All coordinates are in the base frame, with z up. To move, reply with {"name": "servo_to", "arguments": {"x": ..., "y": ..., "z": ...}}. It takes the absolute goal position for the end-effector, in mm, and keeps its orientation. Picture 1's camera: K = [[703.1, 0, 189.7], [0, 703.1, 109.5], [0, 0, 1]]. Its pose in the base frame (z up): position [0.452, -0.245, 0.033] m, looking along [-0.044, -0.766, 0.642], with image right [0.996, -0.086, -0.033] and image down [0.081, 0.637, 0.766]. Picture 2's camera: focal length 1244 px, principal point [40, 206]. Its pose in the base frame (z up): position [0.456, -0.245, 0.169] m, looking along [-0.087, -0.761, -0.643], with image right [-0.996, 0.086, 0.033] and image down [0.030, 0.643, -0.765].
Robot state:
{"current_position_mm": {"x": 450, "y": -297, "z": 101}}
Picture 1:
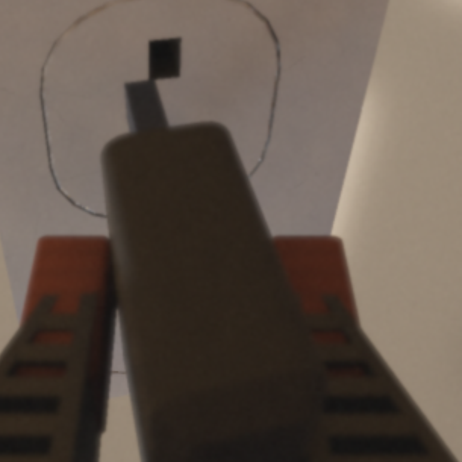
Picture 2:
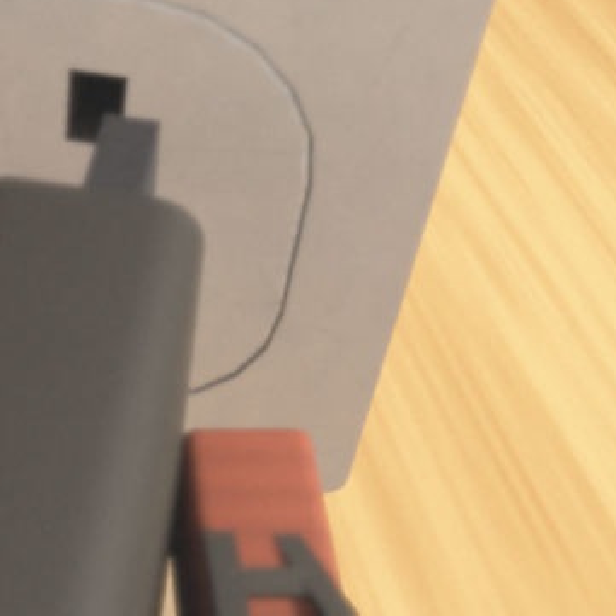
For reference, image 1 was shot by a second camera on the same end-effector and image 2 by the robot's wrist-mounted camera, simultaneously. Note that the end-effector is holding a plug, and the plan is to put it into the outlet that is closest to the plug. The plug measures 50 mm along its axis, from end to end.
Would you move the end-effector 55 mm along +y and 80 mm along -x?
{"name": "servo_to", "arguments": {"x": 370, "y": -242, "z": 101}}
